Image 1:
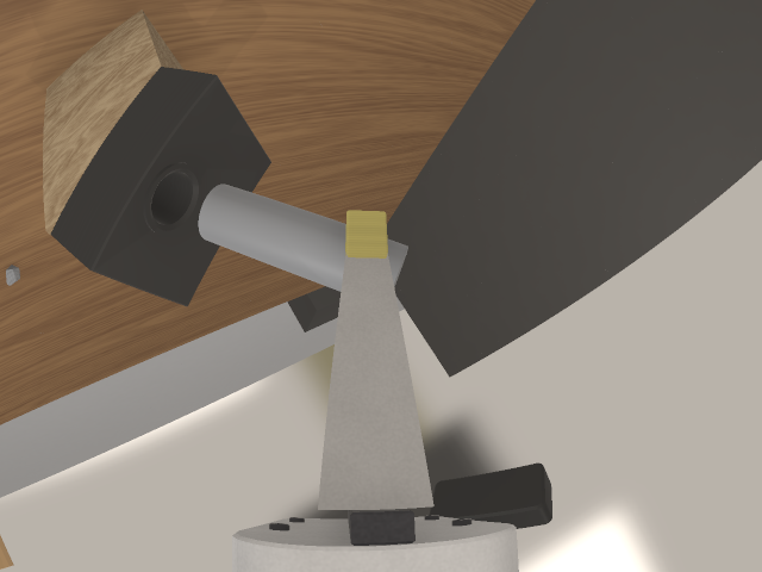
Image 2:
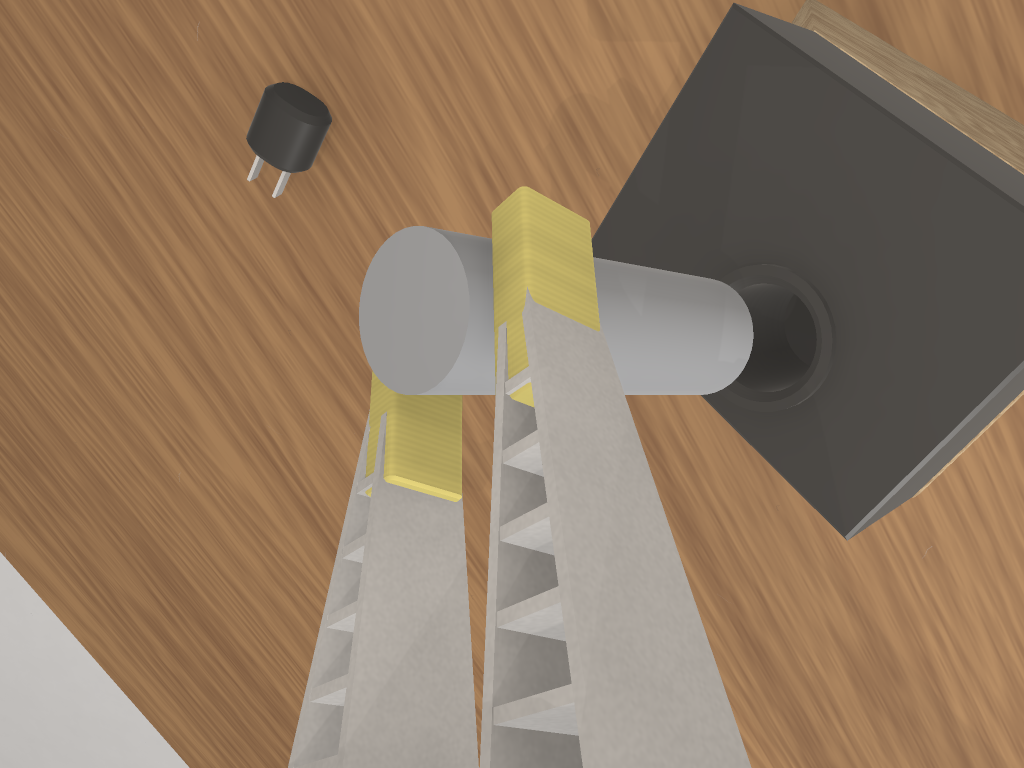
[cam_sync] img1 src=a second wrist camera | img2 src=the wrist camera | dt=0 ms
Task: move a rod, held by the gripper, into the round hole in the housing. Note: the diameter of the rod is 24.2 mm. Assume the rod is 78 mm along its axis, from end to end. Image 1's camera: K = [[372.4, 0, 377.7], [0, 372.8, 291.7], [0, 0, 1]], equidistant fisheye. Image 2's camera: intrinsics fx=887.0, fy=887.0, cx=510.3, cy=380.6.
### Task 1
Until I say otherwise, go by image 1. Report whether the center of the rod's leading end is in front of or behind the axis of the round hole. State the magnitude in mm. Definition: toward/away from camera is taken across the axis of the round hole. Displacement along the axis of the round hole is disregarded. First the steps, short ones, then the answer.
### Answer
Image 1: tip at (216, 212), round hole at (175, 200)
Image 2: tip at (700, 336), round hole at (759, 339)
Let g be the gap along the axis, d the offset away from image 1's camera, and s the offset downward in image 1
s ≈ -2.8 mm
In image 1 it looks 17.8 mm out along the axis: 0.71 g + 0.7 d + 0.01 s = 17.8
In image 2 it looks 11.6 mm out along the axis: 0.46 g - 0.61 d - 0.65 s = 11.6
Solving: g = 23.5 mm, d = 1.7 mm
So: 1.7 mm behind
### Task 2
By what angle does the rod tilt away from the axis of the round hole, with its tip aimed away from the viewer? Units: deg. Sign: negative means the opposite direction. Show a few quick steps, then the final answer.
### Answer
Tip at (216, 212)
50 mm back along its center line: (325, 251)
If it were straight, that would be at (316, 259)
The difference has a component of 5.5 px away from the viewer
At about 0.96 px/mm, that's 5.5 / 0.96 = 5.7 mm
Its rear end leans asin(5.7 / 50) = 7° that way, so its tip points toward the viewer
So: -7
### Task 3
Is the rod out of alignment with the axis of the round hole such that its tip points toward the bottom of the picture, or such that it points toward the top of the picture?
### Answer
Down
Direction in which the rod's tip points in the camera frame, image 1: [-0.94, -0.35, 0.06]
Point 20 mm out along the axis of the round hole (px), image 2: (715, 348)
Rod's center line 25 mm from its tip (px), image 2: (629, 330)
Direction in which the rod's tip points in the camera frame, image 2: [0.68, 0.01, 0.73]
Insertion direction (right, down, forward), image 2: [0.67, -0.13, 0.73]
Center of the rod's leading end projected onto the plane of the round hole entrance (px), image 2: (753, 326)
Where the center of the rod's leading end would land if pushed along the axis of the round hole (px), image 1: (180, 195)
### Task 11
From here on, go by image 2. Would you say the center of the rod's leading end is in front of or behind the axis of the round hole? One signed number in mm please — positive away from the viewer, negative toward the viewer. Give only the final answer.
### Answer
1.0
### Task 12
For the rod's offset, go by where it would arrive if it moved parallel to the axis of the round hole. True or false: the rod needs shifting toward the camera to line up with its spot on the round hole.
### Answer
True
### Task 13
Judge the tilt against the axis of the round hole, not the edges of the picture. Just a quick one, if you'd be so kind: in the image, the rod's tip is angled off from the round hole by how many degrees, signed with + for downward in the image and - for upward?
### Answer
+8°
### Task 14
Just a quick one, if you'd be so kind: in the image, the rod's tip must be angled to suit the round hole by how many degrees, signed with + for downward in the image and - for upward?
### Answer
-8°
